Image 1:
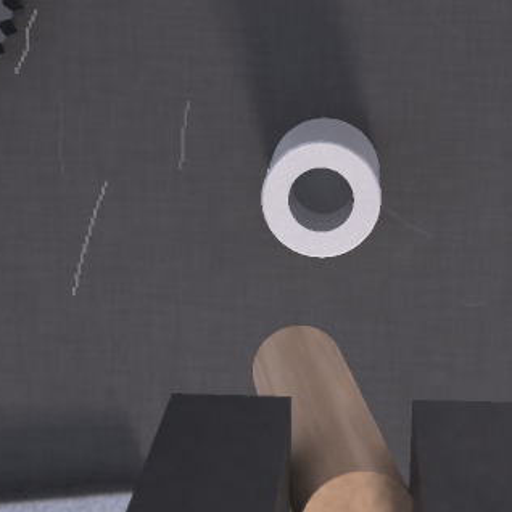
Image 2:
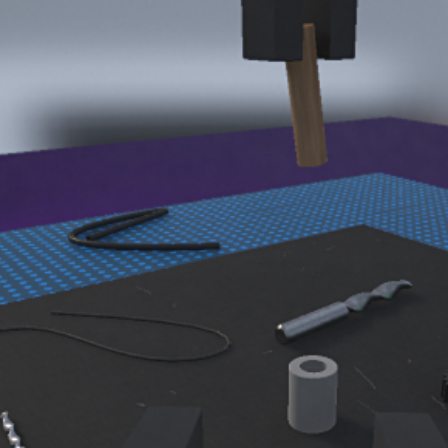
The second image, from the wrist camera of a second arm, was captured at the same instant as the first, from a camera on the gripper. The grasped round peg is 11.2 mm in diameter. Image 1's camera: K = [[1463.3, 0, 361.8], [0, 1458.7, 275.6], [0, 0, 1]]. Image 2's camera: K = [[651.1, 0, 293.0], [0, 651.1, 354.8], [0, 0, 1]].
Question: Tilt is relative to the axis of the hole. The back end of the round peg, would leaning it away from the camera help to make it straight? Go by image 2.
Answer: Yes
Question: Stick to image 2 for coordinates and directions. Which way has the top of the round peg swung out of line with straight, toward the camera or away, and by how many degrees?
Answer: Toward the camera, 6°
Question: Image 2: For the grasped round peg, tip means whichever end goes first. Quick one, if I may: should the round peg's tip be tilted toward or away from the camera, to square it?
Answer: Toward
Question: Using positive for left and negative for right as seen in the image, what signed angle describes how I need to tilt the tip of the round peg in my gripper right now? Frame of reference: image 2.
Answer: 7°
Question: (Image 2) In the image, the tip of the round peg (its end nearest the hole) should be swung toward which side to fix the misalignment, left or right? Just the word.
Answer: left
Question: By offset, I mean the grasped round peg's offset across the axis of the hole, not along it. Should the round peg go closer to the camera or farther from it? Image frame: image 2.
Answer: Closer
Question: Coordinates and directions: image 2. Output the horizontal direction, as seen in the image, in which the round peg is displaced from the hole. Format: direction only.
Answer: left
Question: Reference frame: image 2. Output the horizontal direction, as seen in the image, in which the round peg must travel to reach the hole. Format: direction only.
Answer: right
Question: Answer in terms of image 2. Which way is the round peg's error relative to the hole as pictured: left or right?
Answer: Left
